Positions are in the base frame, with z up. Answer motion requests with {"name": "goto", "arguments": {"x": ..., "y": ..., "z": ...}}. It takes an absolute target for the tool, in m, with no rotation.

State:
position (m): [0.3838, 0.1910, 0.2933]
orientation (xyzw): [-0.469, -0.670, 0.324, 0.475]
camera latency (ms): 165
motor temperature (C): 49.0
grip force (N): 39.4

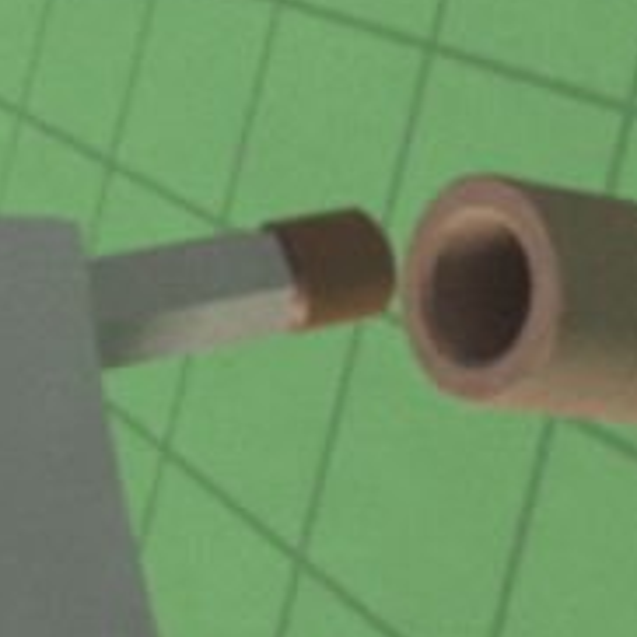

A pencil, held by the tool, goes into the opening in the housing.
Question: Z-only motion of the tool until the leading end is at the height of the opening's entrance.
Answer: {"name": "goto", "arguments": {"x": 0.3838, "y": 0.1910, "z": 0.2802}}
